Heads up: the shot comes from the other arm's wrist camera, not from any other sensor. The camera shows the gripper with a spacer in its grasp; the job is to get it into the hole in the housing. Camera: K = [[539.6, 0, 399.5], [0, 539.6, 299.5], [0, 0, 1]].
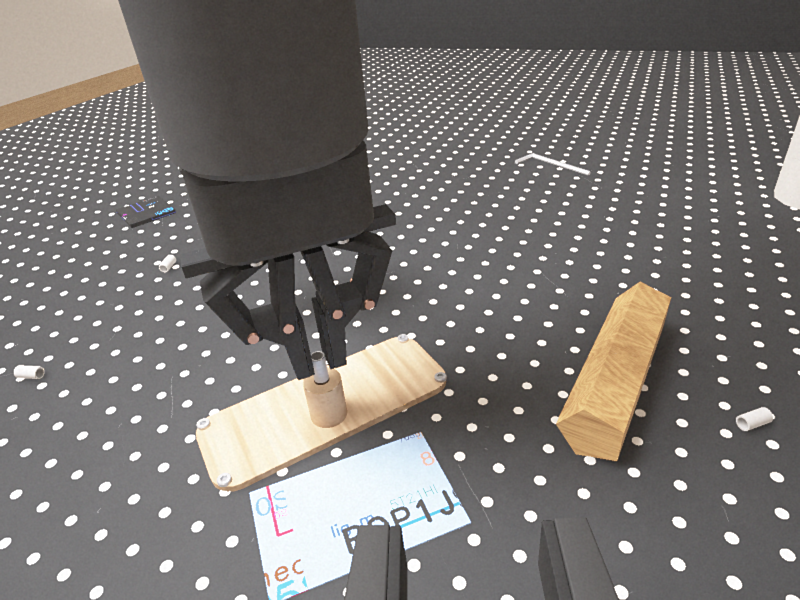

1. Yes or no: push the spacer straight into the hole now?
Yes. It's lined up and straight, so guide it straight in.
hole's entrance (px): [321, 379]
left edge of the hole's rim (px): [314, 381]
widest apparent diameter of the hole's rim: 16 px
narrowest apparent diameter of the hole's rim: 10 px
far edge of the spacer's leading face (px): [320, 372]
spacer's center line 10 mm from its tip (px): [318, 362]
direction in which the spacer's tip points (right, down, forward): [0.07, 0.81, 0.58]
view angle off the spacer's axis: 47.9°
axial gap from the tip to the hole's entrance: 1.3 mm
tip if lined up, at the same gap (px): [321, 377]
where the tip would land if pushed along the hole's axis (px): [322, 379]
